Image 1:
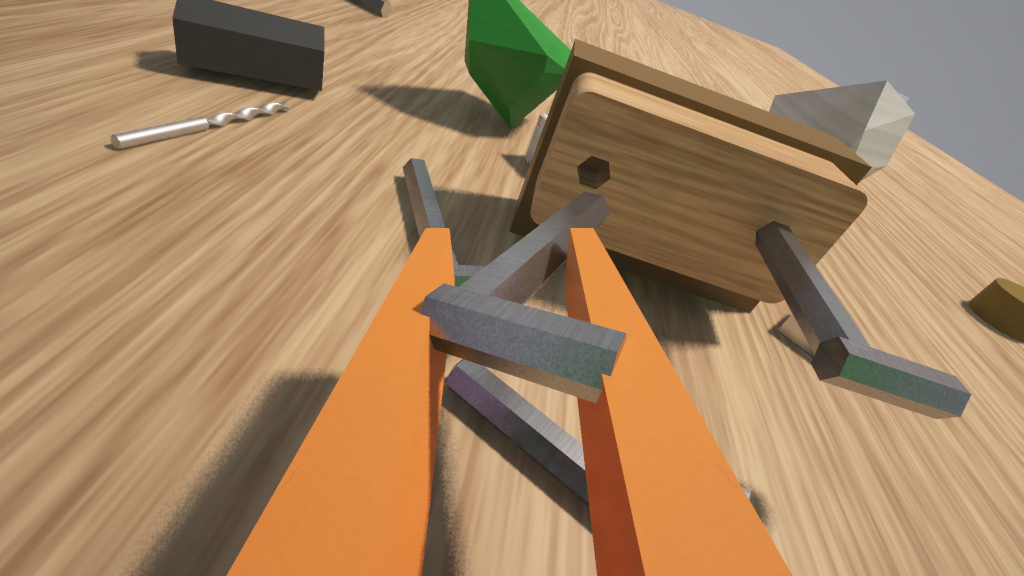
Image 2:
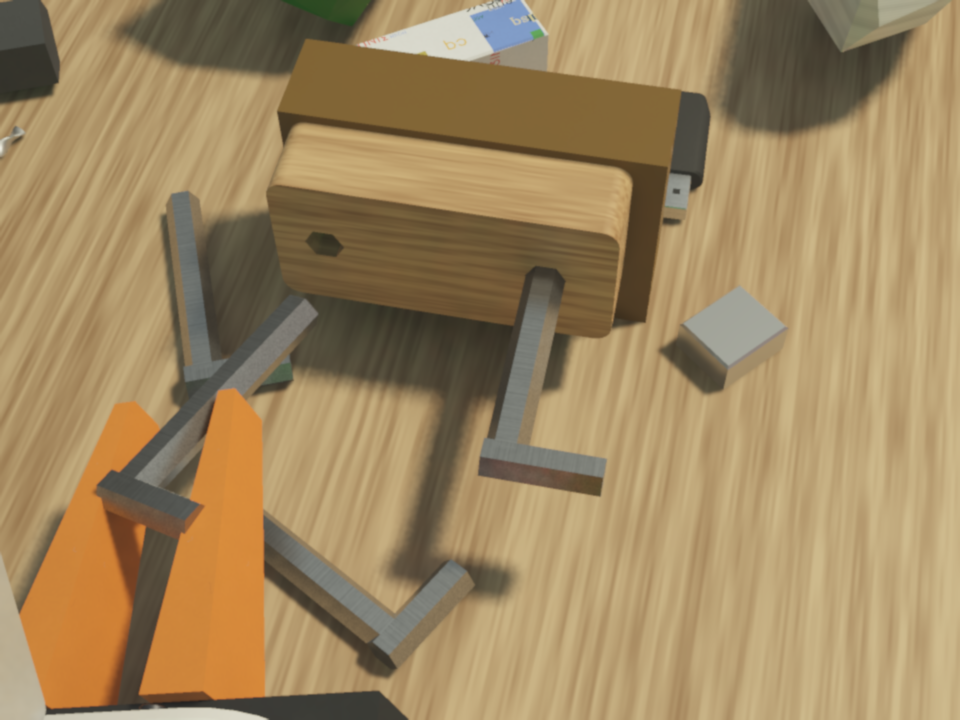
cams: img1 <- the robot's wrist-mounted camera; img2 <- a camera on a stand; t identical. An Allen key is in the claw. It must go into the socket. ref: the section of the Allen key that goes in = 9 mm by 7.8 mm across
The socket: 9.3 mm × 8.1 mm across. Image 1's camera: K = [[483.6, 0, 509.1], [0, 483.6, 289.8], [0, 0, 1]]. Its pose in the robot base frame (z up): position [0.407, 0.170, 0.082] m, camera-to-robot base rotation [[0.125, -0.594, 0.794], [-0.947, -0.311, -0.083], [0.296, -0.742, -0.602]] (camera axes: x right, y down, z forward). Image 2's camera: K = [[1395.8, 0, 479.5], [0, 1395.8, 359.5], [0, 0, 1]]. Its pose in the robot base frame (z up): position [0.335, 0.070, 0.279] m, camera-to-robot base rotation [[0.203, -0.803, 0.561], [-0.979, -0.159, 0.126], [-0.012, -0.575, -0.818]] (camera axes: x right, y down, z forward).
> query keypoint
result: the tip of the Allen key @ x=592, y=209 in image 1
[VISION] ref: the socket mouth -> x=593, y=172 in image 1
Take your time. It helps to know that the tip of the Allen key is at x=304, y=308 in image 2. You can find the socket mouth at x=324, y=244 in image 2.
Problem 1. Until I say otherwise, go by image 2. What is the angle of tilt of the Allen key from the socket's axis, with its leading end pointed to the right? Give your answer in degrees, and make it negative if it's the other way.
21
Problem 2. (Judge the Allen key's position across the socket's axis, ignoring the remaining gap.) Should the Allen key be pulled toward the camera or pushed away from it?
pulled
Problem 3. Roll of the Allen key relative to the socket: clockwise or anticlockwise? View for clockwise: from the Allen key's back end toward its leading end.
Anticlockwise
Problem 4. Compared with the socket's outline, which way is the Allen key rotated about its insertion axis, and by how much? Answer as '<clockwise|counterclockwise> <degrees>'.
counterclockwise 17
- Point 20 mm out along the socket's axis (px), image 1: x=594, y=208
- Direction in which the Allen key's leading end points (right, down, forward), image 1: [0.43, -0.39, 0.81]
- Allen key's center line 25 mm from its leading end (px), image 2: x=233, y=383
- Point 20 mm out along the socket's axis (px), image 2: x=300, y=313
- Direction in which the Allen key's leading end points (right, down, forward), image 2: [0.53, -0.65, 0.54]
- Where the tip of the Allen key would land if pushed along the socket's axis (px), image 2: x=325, y=249
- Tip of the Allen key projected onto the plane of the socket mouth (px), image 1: x=591, y=178
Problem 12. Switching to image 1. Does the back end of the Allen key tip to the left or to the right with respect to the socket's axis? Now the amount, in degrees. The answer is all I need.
17 degrees left
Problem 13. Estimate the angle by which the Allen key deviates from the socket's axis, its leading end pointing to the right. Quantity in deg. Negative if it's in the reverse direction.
17
